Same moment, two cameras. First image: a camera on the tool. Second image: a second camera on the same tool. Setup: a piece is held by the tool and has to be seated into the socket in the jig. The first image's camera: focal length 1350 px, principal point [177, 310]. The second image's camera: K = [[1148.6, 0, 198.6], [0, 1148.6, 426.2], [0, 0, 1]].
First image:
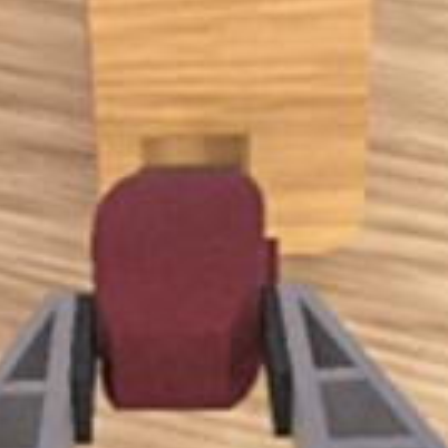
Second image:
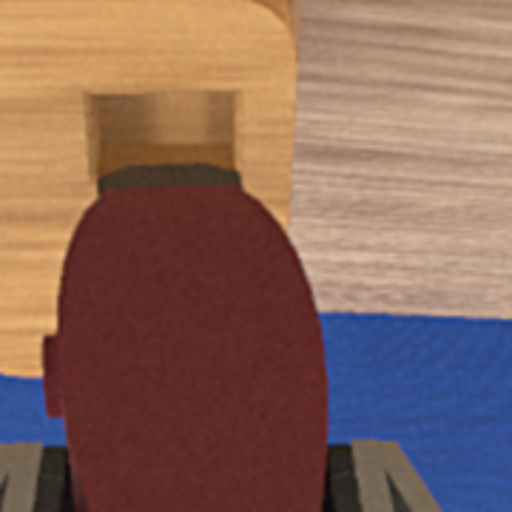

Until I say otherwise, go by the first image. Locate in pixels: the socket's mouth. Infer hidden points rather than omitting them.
[193, 168]

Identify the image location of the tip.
[192, 180]

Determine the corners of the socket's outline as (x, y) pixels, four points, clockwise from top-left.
[139, 139], [245, 135], [246, 195], [142, 199]

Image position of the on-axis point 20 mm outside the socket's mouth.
[197, 215]

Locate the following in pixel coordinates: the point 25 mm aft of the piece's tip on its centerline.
[186, 236]

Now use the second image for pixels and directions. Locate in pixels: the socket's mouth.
[164, 138]

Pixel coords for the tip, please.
[166, 183]

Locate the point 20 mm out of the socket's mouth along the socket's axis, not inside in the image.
[162, 213]

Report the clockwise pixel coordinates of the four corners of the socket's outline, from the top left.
[89, 96], [237, 95], [236, 178], [95, 179]

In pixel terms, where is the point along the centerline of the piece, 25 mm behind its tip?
[179, 301]

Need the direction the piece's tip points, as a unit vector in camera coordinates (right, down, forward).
[-0.08, -0.68, 0.73]

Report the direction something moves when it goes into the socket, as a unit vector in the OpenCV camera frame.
[-0.01, -0.64, 0.77]

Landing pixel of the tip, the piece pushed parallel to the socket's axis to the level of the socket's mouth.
[167, 149]

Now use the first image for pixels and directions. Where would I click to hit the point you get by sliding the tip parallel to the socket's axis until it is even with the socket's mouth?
[191, 159]

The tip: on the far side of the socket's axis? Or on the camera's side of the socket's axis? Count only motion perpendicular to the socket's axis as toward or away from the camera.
camera's side

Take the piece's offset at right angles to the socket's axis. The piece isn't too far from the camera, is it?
No, it isn't.

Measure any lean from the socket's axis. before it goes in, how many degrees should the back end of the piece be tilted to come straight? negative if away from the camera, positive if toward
-3°

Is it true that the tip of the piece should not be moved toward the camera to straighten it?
No

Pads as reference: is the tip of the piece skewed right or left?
right

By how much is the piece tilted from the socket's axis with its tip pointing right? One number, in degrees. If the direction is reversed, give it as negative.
4
